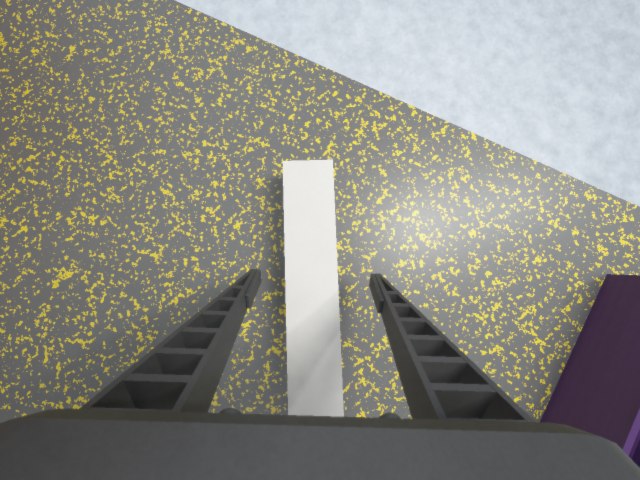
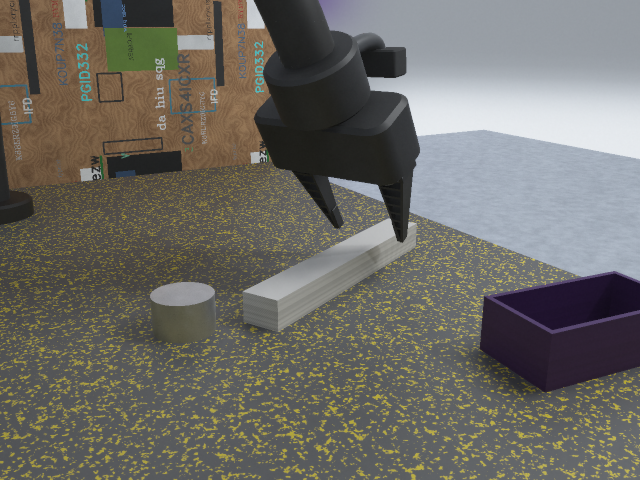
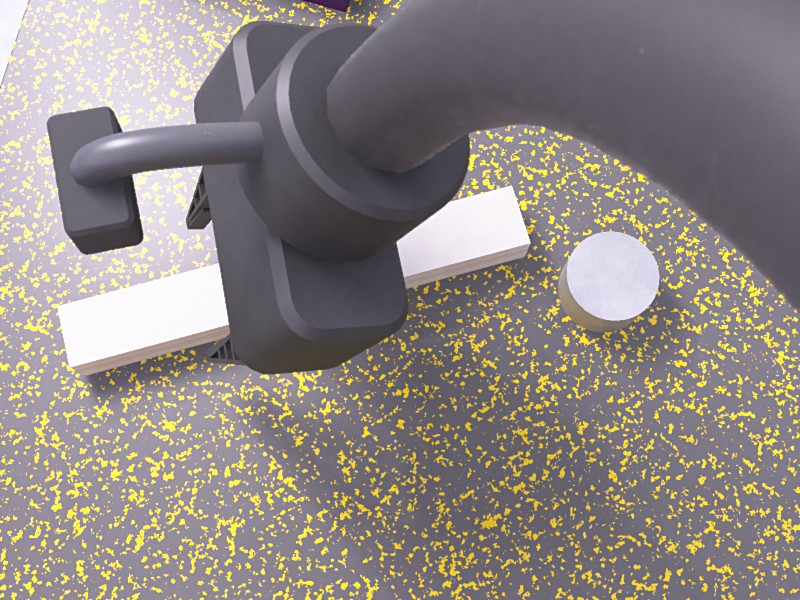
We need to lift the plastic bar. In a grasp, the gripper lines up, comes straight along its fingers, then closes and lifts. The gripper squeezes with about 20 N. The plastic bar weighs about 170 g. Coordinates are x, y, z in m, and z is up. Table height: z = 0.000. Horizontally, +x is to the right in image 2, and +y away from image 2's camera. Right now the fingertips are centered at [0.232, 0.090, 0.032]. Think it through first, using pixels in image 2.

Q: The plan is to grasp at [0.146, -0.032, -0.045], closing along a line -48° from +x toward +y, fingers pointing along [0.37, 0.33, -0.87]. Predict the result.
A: Open fingertips: [245, 356] and [294, 385]
Their height above the table: -0.045 m
Way in: a finger hits the solid steel cylinder at [190, 286].
Answer: A finger hits the solid steel cylinder on the way in.
